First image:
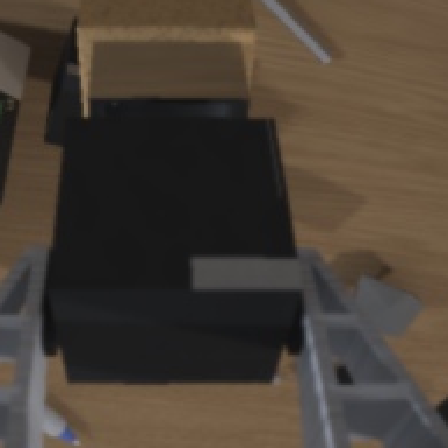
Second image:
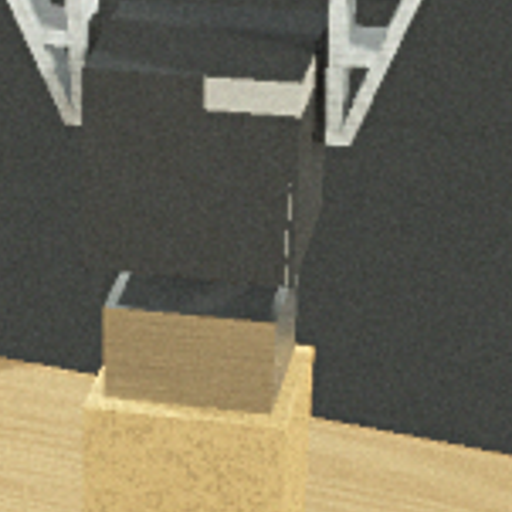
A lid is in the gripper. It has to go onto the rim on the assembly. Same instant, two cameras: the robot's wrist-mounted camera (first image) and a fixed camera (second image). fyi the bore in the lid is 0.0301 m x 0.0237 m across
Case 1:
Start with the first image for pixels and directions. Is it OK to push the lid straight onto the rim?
Yes. It's lined up and straight, so guide it straight on.
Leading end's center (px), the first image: (168, 173)
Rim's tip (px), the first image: (167, 142)
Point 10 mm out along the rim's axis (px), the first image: (168, 182)
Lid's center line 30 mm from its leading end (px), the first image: (172, 318)
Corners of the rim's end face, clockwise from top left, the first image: (87, 97), (250, 98), (238, 183), (94, 183)
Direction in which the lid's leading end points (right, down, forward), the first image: [0.00, -0.83, 0.56]
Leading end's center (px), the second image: (203, 240)
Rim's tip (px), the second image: (202, 284)
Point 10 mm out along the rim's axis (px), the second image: (203, 228)
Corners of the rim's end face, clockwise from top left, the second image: (132, 246), (298, 261), (275, 323), (103, 307)
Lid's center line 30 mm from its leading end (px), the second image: (208, 65)
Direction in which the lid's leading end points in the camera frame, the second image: [0.05, 0.78, 0.63]
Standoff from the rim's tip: 8 mm
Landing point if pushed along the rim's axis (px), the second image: (202, 284)
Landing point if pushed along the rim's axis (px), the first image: (167, 142)
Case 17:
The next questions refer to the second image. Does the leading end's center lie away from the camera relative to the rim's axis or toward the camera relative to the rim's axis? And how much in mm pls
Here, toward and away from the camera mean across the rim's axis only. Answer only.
0 mm
